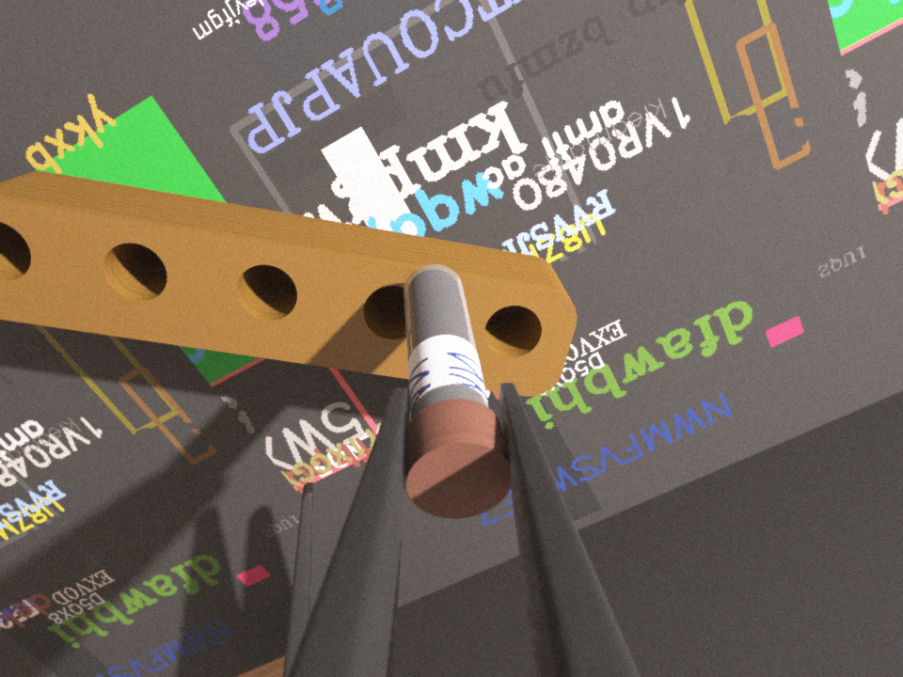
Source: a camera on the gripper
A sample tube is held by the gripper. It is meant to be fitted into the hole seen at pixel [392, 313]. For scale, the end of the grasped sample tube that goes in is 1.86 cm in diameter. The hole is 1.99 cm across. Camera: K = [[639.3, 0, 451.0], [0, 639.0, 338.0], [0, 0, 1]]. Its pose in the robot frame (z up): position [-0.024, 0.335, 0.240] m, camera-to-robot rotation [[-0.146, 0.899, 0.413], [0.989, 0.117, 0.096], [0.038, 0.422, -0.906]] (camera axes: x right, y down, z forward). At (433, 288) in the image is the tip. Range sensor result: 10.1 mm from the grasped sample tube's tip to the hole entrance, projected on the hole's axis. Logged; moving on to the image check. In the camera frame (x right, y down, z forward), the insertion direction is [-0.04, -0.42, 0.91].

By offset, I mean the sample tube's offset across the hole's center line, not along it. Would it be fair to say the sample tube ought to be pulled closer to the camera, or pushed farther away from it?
pushed
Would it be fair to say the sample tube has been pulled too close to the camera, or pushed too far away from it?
pulled
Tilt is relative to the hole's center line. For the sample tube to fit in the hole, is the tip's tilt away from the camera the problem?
No
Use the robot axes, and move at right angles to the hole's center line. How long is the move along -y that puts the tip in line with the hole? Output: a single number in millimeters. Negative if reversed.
11.7
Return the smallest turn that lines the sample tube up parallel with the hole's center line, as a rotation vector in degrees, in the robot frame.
[4, -8, 0]
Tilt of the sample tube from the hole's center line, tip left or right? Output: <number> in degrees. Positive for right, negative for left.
-4
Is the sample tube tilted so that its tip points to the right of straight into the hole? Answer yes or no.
no
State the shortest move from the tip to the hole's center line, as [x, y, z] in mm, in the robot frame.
[14.2, -11.7, 0.0]
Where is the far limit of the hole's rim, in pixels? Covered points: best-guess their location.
(391, 339)
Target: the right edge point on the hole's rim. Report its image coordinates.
(422, 314)
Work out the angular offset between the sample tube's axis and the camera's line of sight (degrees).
29
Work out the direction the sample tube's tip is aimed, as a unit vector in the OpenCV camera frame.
[-0.09, -0.55, 0.83]
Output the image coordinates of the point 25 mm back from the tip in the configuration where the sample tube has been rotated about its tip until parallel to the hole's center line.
(434, 320)
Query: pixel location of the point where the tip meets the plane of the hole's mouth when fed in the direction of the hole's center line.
(432, 278)
